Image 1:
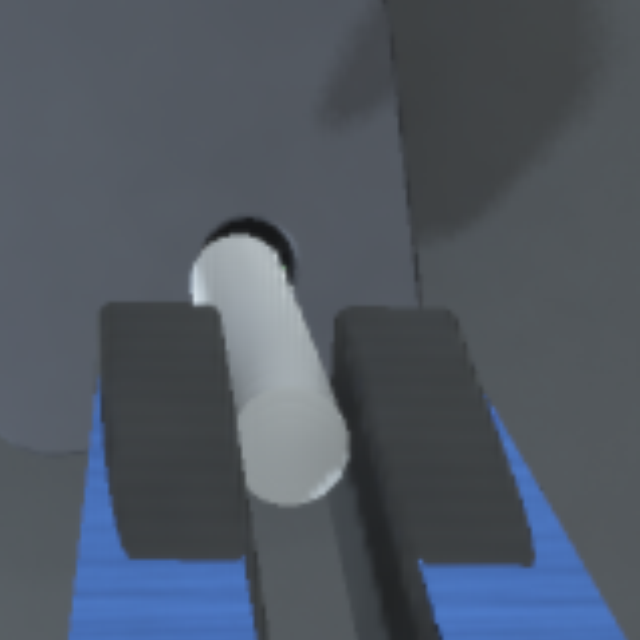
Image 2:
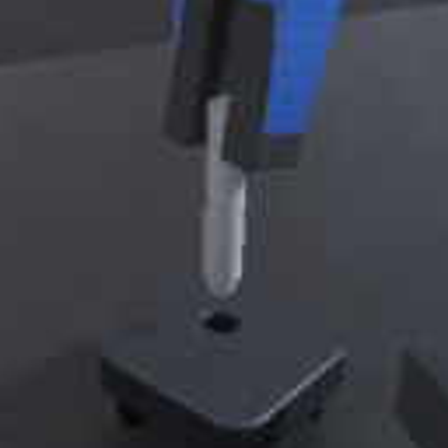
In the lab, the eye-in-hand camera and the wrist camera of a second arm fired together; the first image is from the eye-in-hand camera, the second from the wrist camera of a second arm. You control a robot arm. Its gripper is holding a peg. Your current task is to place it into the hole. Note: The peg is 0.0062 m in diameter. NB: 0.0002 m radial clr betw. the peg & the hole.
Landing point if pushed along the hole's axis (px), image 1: [224, 238]
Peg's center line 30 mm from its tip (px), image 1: [280, 418]
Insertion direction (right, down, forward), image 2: [0.03, 0.94, 0.34]
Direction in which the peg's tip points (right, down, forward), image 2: [0.03, 0.94, 0.34]
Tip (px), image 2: [221, 292]
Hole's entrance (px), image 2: [220, 321]
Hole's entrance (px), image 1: [249, 265]
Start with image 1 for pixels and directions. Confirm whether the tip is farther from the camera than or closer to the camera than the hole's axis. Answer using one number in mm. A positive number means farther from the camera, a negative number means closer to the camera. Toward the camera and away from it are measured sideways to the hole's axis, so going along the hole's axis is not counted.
-2.4
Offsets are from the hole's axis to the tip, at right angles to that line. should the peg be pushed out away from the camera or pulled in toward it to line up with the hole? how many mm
pushed out away from the camera, 2.4 mm
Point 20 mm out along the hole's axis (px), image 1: [278, 353]
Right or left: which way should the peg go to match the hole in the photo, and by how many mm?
Right, 1.1 mm
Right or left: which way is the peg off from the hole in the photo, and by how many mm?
Left, 1.1 mm
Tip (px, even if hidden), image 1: [233, 267]
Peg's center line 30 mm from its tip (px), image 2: [227, 128]
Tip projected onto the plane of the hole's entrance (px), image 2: [220, 329]
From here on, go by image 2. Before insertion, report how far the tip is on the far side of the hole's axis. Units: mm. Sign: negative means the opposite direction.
-2.6
